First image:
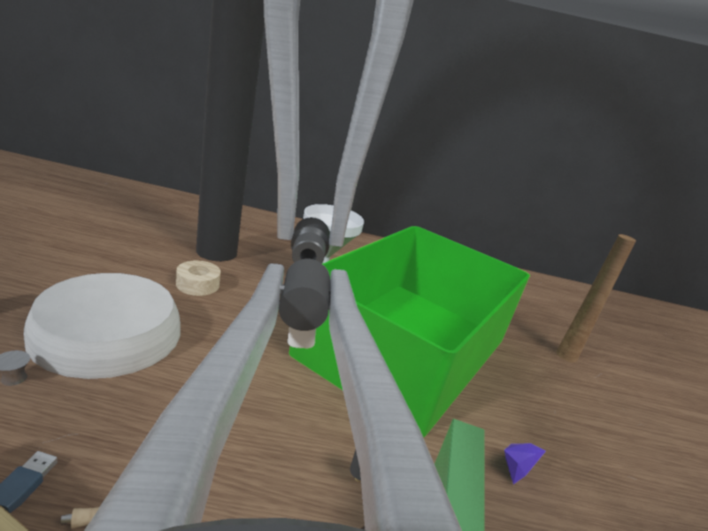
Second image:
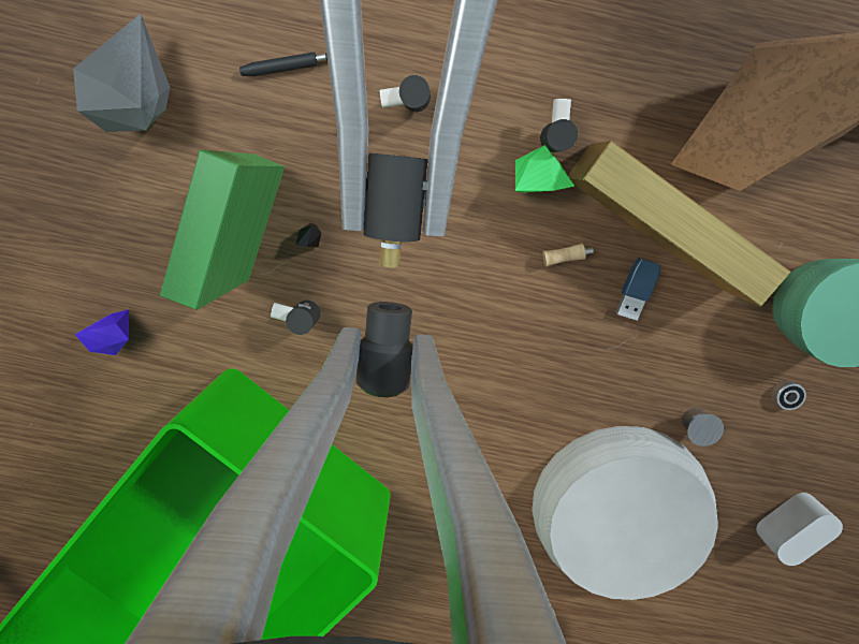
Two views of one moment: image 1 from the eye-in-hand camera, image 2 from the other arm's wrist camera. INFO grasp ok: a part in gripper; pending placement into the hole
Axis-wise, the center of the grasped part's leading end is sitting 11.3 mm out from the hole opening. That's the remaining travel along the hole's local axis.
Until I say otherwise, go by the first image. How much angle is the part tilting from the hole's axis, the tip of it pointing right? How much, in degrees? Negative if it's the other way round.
-1
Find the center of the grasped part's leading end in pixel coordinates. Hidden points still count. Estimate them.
(309, 269)
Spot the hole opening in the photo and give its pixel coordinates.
(308, 256)
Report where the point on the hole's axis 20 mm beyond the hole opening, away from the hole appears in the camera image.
(303, 280)
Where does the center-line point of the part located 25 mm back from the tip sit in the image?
(304, 305)
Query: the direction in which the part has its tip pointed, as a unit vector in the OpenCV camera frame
[-0.01, -0.43, 0.90]
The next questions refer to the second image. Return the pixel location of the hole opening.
(390, 307)
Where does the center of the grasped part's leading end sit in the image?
(389, 265)
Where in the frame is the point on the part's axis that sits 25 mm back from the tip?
(397, 167)
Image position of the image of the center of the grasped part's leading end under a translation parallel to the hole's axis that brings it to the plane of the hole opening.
(385, 307)
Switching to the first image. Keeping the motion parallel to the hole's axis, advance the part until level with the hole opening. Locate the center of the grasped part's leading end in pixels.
(311, 256)
